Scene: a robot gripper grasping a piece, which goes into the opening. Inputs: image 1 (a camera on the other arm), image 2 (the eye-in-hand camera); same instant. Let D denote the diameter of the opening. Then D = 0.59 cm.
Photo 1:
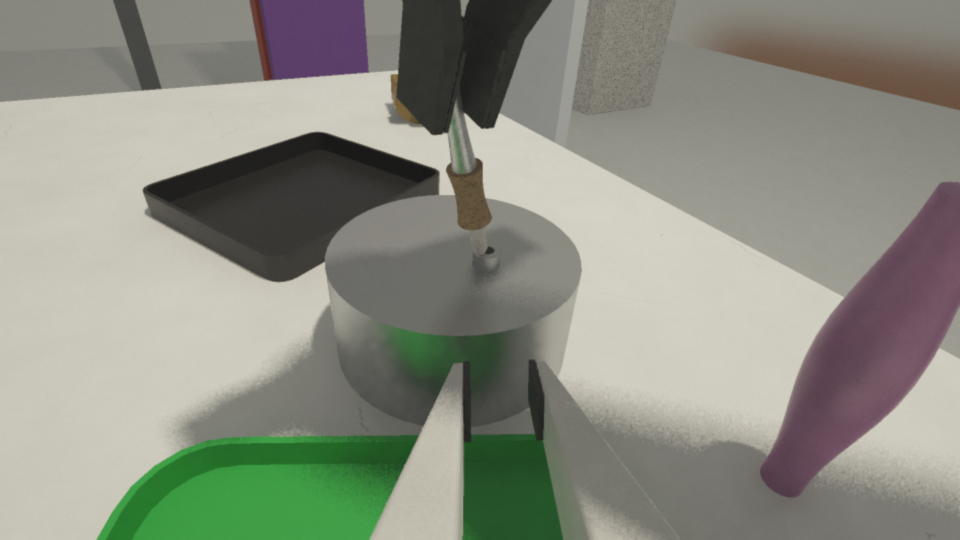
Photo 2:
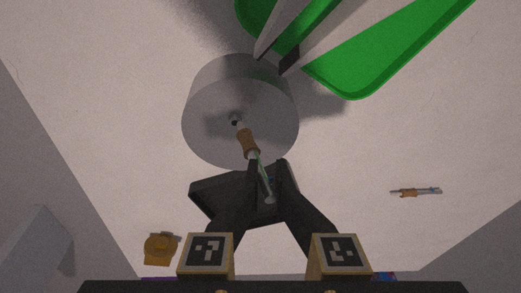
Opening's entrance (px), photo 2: (234, 123)
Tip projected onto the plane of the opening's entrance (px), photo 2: (239, 122)
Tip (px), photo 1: (481, 252)
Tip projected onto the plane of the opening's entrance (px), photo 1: (481, 253)
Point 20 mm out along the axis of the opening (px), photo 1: (490, 203)
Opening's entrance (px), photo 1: (487, 250)
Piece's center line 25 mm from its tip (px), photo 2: (247, 142)
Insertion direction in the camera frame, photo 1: [-0.05, 0.82, 0.57]
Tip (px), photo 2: (239, 122)

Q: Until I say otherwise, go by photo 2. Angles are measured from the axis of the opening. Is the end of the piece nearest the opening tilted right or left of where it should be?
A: left

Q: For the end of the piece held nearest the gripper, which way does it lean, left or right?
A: right
